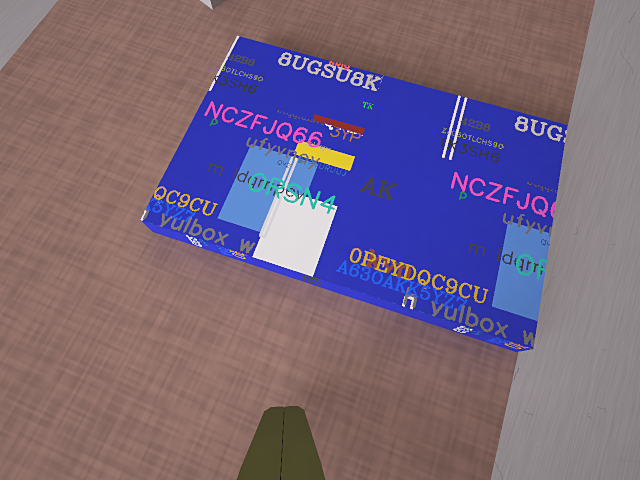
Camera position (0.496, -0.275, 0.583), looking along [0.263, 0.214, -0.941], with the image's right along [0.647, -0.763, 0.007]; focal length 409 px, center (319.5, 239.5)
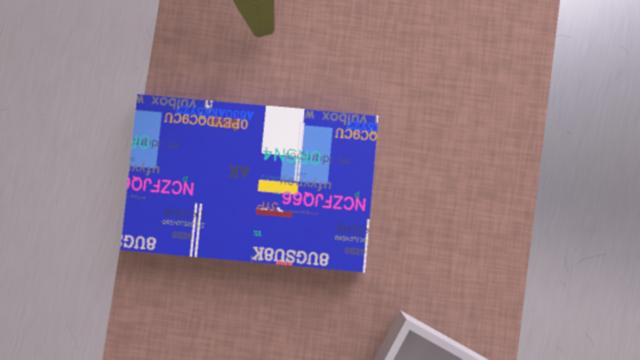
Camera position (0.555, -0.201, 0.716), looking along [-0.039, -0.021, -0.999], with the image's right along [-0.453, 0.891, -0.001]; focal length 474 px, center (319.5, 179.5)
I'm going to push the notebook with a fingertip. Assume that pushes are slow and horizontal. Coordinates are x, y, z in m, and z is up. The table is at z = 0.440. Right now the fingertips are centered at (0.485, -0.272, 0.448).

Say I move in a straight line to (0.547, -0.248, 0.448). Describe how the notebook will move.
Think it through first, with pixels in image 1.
The push goes from (284, 410) to (350, 221).
In image 1, it goes mostly up.
The center of mass is at (362, 177).
The push's line passes through the center of mass.
Pushing up, through the center of mass, slides it with almost no turn.
Answer: It slides along with almost no turn.
